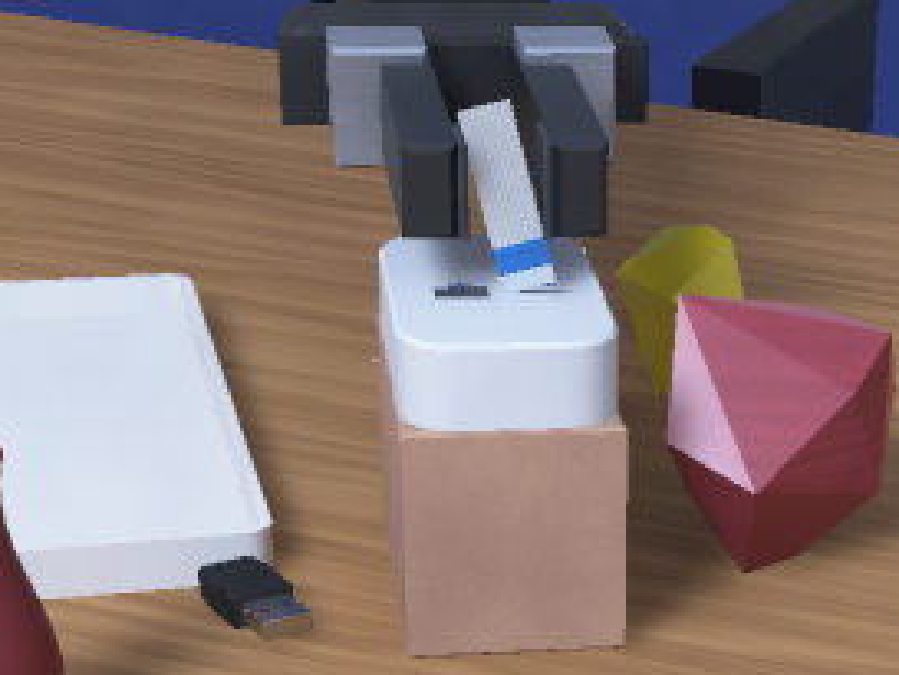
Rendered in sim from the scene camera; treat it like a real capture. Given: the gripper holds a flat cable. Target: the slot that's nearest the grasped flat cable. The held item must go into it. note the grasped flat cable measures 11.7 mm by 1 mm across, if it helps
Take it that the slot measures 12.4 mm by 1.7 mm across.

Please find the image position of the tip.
(529, 287)

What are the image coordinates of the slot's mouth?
(548, 290)

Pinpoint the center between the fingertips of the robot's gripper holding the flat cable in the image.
(506, 192)

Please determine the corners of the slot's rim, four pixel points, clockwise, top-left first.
(520, 290), (575, 289), (576, 291), (521, 292)

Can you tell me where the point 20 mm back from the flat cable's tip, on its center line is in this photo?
(506, 197)

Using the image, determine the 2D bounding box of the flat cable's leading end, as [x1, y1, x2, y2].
[503, 281, 555, 294]

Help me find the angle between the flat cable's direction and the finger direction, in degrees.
78 degrees

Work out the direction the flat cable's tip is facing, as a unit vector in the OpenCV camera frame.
[0.21, 0.91, 0.35]

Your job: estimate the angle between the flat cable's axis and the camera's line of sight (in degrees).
82 degrees

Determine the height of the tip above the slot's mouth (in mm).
1.5 mm

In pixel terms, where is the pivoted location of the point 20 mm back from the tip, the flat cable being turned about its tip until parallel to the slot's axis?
(529, 198)

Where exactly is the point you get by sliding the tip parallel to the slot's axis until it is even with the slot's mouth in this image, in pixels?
(529, 294)

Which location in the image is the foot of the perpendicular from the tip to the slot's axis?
(548, 284)

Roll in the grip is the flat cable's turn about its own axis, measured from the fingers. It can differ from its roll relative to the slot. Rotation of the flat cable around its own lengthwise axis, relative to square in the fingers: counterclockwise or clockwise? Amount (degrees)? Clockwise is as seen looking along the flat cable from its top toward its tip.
Can't tell exactly from this view: somewhere between 9 degrees clockwise and 20 degrees counterclockwise. A closer look or another angle would help.

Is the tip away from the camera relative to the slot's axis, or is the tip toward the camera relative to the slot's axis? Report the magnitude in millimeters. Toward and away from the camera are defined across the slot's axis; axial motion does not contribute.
toward, 2.6 mm

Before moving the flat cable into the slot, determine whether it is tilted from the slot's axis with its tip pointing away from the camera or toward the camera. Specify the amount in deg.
toward, 11 degrees

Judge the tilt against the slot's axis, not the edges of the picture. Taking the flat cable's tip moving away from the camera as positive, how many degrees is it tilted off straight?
-11°

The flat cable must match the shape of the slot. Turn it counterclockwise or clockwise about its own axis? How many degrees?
Can't tell exactly from this view: probably between 11 degrees clockwise and 18 degrees counterclockwise. I'd look again from closer, or from another side.

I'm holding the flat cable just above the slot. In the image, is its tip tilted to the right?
Yes

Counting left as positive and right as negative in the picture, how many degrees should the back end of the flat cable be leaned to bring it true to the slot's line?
-14°
